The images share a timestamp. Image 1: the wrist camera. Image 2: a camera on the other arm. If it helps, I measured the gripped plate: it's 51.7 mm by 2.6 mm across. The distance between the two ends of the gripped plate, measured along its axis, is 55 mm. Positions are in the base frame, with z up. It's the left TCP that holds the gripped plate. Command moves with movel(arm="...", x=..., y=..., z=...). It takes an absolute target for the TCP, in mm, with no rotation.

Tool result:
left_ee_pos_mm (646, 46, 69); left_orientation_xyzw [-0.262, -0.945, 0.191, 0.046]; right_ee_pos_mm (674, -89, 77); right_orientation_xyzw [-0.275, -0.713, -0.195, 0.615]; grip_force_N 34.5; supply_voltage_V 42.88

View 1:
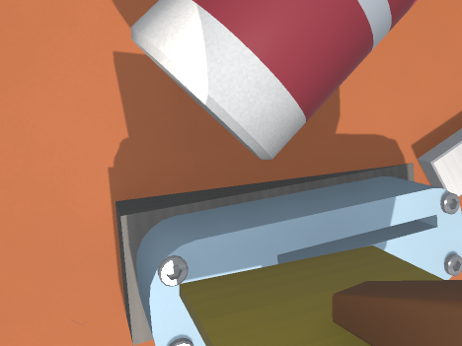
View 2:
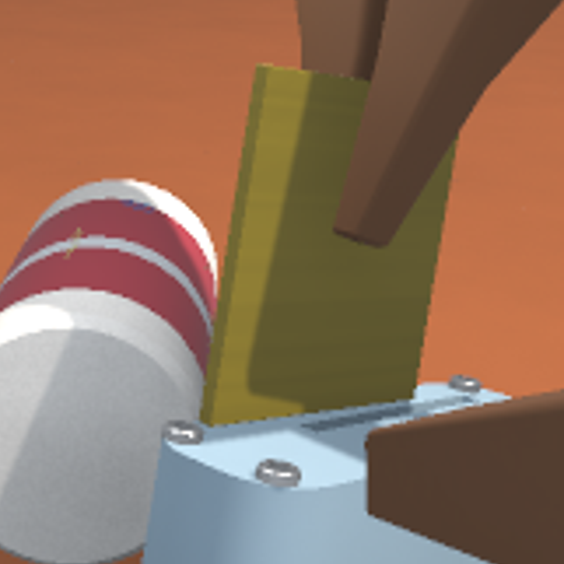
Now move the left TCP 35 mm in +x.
movel(arm="left", x=681, y=46, z=69)
